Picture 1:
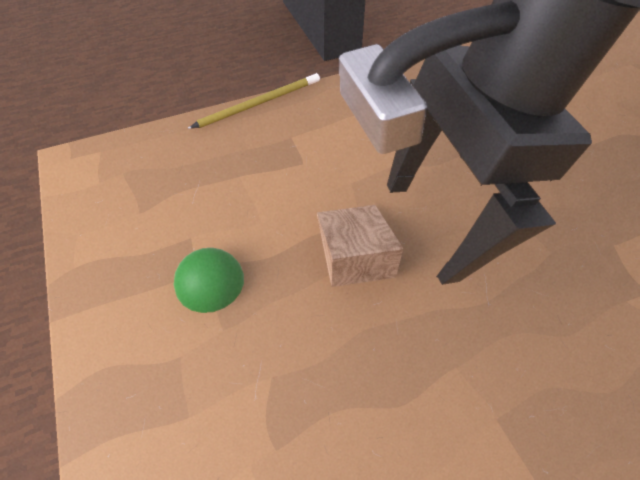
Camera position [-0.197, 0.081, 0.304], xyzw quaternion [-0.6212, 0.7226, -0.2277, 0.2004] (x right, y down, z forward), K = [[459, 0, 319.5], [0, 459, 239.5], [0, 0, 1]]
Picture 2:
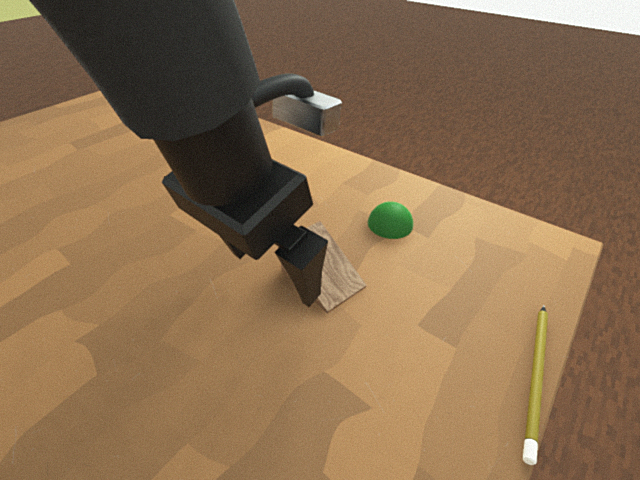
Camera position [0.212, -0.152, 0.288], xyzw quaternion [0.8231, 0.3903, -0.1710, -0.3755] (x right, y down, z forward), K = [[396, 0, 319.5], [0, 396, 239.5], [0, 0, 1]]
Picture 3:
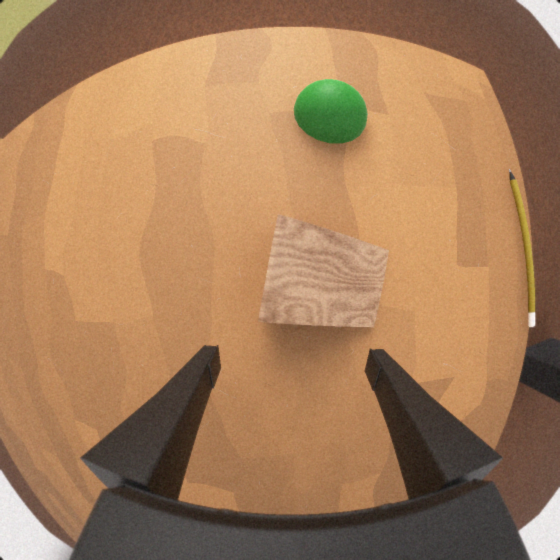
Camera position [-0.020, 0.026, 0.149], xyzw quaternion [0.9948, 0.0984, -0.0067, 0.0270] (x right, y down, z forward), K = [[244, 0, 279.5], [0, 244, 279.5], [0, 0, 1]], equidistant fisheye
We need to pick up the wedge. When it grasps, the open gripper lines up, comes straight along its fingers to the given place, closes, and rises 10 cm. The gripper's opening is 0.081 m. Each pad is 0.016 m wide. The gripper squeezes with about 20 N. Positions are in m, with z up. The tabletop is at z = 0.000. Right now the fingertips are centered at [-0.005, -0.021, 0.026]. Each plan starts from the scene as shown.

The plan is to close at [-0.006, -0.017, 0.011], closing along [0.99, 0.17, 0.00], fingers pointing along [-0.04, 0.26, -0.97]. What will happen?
The fingers miss it, and close on air.

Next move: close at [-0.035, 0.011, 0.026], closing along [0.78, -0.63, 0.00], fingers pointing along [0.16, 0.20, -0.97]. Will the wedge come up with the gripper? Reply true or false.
false

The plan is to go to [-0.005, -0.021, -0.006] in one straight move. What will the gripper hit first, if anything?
The table

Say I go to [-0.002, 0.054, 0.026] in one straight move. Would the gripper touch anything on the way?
No
